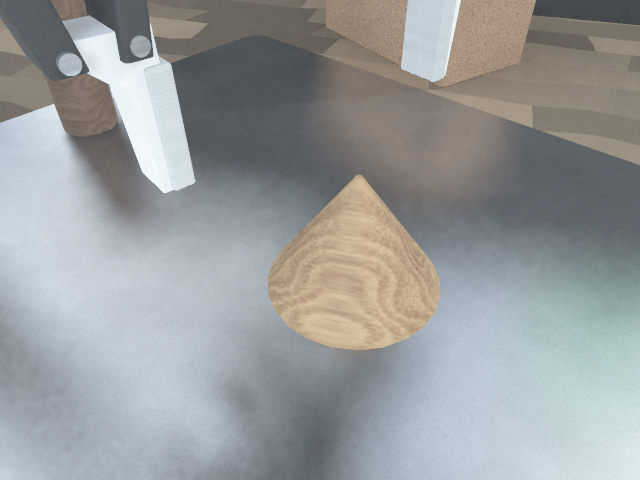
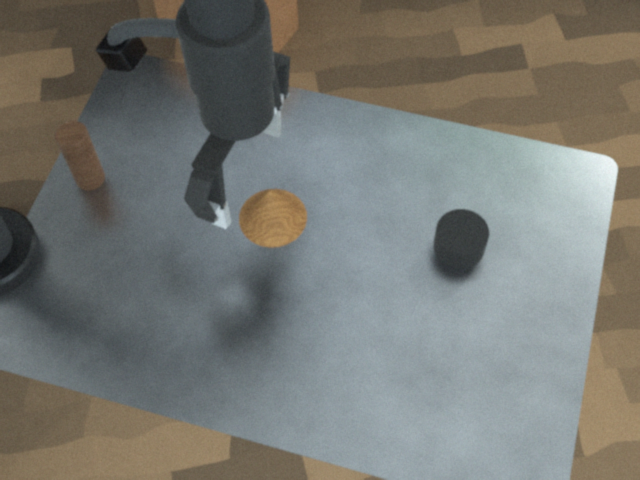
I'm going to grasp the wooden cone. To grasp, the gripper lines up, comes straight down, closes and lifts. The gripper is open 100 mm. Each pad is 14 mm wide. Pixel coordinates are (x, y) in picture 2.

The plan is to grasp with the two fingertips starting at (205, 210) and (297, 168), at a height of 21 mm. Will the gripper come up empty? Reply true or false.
true
